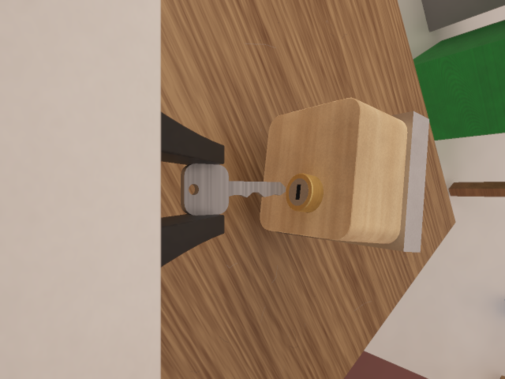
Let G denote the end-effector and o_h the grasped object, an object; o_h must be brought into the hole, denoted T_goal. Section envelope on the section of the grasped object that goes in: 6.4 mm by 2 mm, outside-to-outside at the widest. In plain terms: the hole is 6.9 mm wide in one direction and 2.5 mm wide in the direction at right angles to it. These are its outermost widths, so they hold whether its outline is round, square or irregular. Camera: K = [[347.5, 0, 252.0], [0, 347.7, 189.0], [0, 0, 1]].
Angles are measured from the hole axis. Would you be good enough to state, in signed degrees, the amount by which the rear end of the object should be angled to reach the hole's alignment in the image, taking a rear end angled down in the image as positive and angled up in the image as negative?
-7.7°
